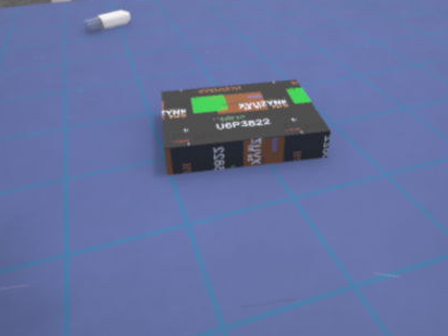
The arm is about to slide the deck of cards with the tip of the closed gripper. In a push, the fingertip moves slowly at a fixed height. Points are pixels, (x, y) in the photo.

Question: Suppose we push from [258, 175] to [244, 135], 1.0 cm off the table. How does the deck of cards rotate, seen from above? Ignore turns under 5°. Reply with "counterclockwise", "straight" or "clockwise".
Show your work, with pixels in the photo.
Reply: In the photo, it goes mostly up.
The center of mass is at [238, 122].
The push's line passes through the center of mass.
Pushing up, through the center of mass, slides it with almost no turn.
Answer: straight
